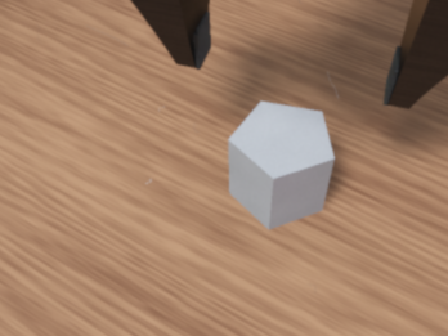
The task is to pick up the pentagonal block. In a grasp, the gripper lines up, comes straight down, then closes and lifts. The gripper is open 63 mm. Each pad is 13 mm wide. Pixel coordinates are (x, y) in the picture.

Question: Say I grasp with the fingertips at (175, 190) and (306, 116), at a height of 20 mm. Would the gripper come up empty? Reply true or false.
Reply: false
